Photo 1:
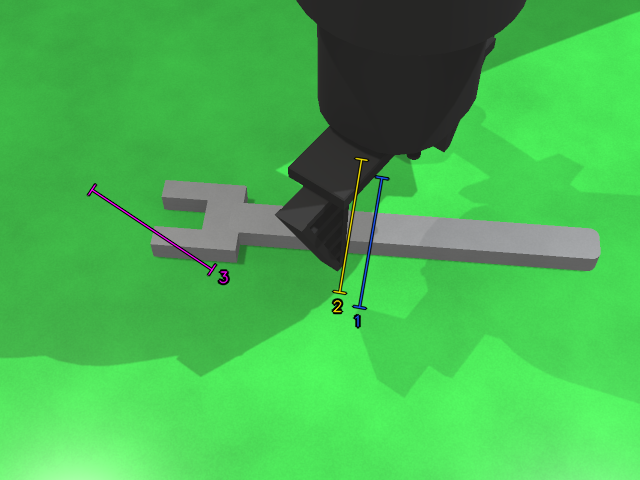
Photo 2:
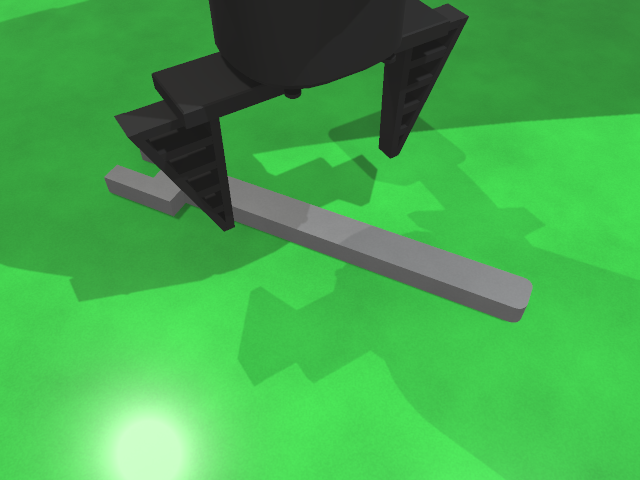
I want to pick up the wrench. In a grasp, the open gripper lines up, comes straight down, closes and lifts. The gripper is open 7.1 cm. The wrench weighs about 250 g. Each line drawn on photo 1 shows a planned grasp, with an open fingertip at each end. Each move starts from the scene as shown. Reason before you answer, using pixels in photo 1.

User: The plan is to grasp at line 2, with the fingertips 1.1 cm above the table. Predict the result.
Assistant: Open fingertips: [339, 292] and [361, 159]
Way in: clear.
Between the pads: nothing. They close 0.2 cm short of it.
Answer: The fingers miss it, and close on air.

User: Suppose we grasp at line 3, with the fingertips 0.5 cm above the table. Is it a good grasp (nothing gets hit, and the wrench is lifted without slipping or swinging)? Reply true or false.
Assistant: Open fingertips: [91, 189] and [212, 269]
Way in: clear.
The fingers overlap it by 0.4 cm from their tips.
They only catch its edge, so the first finger pushes it aside.
Answer: false
